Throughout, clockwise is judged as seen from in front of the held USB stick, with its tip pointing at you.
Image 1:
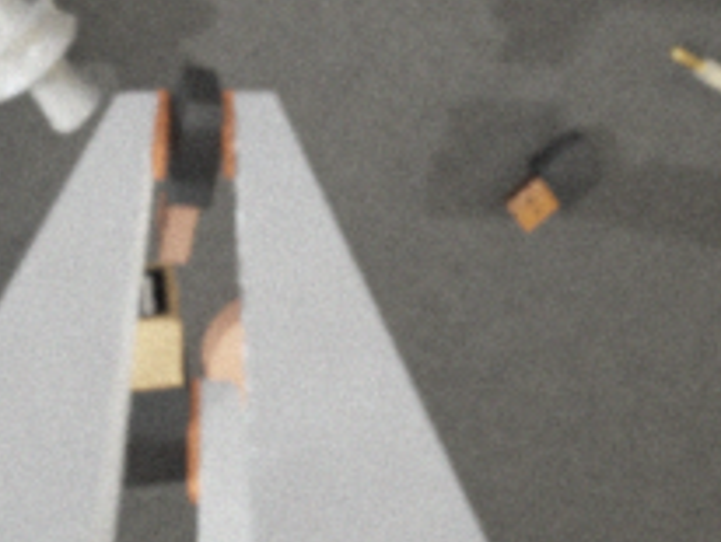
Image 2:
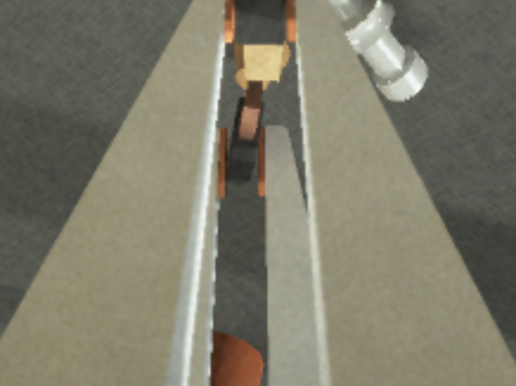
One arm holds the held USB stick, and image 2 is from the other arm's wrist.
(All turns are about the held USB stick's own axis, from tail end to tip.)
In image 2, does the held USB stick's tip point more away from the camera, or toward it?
Toward

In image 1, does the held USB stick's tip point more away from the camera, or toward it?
Away
